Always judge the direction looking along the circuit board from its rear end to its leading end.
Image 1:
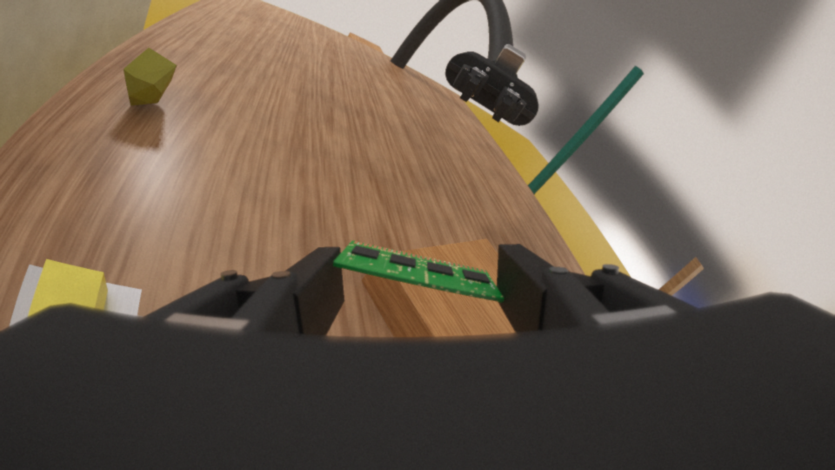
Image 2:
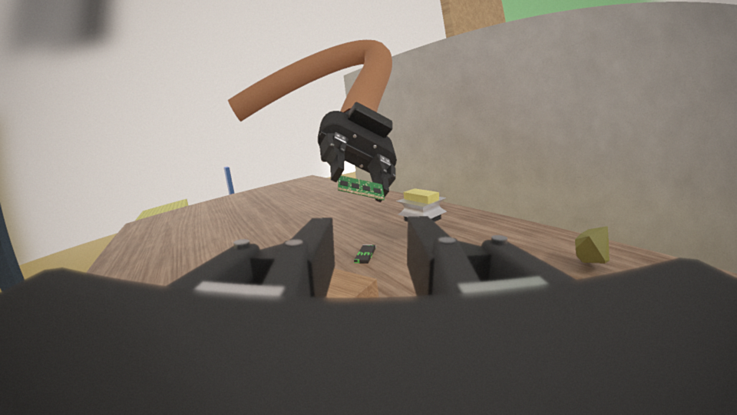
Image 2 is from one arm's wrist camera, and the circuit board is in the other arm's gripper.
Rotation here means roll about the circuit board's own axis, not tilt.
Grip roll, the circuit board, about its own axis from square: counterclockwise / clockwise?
Clockwise
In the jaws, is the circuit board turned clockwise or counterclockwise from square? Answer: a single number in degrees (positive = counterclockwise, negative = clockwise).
-14
